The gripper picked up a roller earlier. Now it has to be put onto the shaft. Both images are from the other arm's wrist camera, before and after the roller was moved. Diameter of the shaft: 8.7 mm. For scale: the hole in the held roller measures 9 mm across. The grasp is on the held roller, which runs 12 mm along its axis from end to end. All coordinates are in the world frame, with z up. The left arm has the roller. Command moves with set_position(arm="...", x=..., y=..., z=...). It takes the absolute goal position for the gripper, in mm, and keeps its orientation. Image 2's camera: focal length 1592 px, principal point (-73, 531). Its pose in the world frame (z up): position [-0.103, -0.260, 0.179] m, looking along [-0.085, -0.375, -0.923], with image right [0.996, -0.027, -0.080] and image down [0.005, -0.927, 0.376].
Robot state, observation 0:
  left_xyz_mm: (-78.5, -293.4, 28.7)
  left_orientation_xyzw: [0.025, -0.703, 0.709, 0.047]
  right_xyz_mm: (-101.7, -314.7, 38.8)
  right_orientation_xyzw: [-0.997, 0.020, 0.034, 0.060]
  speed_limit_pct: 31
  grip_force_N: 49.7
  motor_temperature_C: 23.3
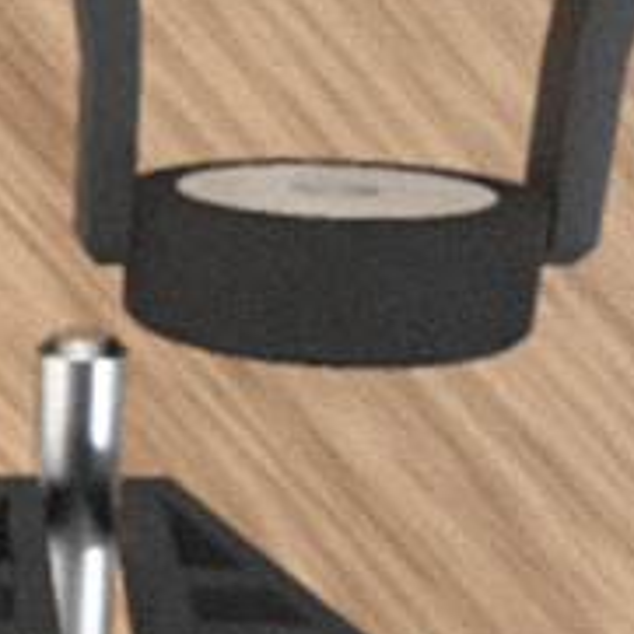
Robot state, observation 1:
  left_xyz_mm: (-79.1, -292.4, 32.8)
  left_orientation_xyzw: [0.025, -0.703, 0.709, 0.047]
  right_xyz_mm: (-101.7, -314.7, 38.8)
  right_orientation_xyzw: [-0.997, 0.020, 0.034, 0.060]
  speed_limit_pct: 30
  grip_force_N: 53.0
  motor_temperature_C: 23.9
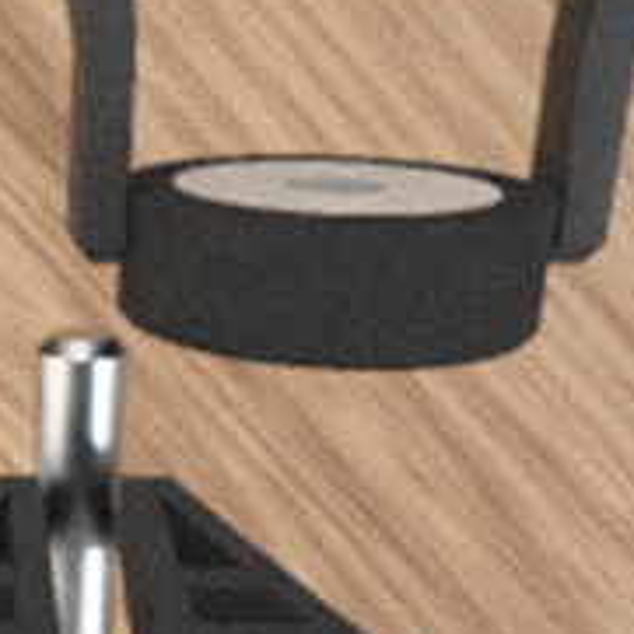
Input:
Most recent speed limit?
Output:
30%

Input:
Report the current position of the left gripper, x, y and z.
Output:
(-79.1, -292.4, 32.8)
